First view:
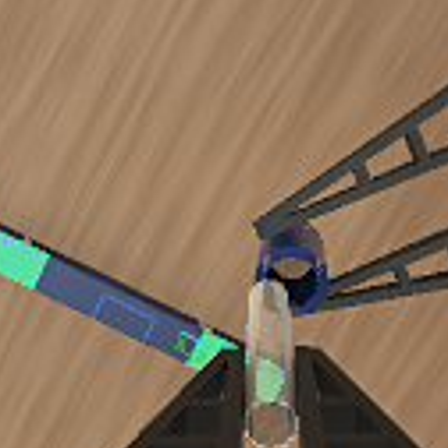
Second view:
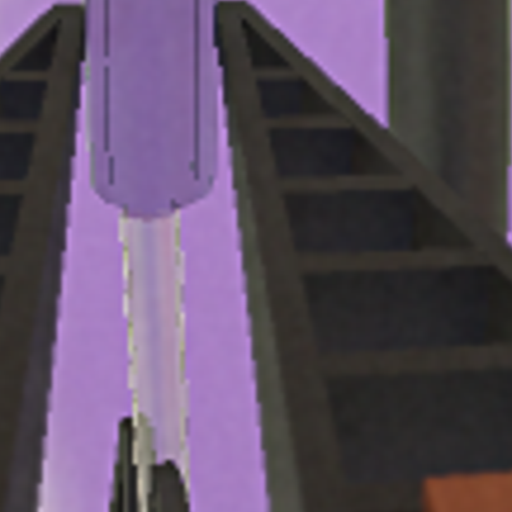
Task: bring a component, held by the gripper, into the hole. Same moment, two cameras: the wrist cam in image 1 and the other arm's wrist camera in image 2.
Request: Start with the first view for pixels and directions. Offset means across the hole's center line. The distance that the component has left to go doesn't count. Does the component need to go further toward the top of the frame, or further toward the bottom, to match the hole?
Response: Further toward the top
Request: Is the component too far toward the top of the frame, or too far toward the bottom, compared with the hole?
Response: Too far toward the bottom
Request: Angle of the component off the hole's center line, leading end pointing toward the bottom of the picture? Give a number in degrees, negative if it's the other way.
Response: -1
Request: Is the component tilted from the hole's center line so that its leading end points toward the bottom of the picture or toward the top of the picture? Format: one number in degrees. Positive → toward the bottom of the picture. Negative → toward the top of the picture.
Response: -1
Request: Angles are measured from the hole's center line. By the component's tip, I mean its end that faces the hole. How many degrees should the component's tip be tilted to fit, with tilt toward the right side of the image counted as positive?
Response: 2°
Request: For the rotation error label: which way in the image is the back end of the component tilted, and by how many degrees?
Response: Right, 2°
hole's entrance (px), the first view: (291, 282)
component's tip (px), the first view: (268, 298)
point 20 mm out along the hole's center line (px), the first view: (290, 305)
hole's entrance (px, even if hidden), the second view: (152, 178)
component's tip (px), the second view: (149, 205)
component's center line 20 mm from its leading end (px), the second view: (155, 317)
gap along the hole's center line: 8 mm
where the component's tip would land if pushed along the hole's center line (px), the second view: (149, 158)
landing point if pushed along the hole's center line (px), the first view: (269, 289)
